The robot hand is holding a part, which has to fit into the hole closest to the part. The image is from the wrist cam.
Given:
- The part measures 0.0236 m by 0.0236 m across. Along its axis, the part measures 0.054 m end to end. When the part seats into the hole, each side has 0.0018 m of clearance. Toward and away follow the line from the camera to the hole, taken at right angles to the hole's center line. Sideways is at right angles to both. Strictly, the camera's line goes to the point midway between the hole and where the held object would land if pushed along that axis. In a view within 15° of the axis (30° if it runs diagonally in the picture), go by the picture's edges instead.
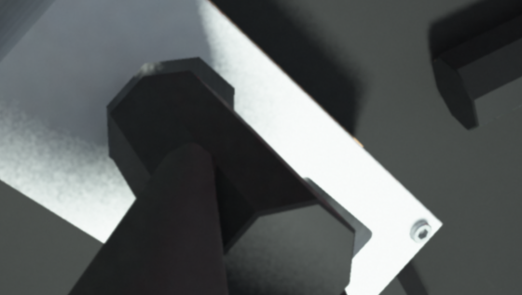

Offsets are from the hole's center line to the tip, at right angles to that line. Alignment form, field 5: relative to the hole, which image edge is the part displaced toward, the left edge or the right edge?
Left edge
